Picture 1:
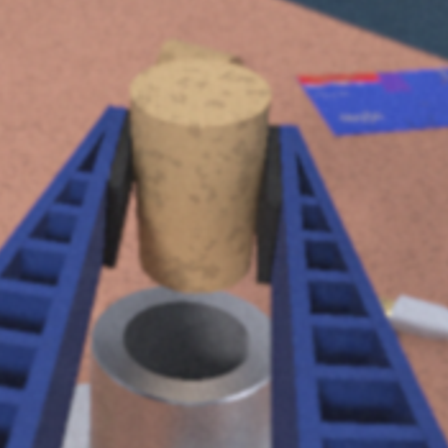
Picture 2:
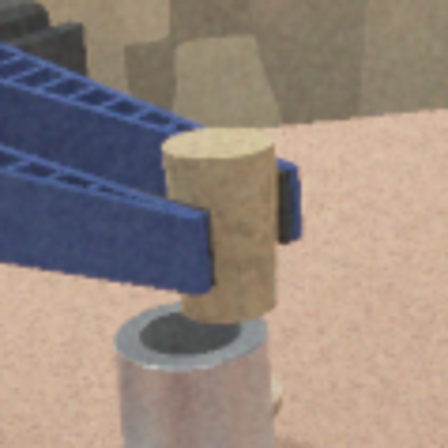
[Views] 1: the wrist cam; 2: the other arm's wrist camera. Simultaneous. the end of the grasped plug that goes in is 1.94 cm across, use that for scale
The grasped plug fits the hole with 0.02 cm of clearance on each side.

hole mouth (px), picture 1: [187, 339]
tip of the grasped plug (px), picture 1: [195, 258]
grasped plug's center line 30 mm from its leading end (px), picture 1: [200, 97]
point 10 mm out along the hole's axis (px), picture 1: [191, 290]
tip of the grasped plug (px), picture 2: [229, 304]
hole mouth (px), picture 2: [190, 331]
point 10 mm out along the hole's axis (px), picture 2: [187, 283]
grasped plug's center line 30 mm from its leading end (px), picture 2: [219, 148]
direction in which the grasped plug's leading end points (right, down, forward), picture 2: [0.05, 0.98, 0.19]
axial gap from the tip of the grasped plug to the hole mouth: 8.4 mm
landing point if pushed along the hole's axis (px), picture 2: [232, 345]
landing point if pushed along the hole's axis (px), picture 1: [192, 299]
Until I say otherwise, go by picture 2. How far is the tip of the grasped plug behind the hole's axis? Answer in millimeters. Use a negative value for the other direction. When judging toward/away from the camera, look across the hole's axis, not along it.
-7.4
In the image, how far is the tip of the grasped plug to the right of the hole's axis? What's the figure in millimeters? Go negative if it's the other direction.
7.6
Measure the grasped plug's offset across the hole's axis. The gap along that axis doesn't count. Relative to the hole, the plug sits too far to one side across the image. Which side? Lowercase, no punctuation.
right
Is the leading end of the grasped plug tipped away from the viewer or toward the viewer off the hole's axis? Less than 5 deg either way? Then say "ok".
ok
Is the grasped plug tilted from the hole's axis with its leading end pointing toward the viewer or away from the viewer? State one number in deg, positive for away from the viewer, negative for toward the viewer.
-3
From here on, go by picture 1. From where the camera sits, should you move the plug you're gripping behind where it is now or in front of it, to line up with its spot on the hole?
In front
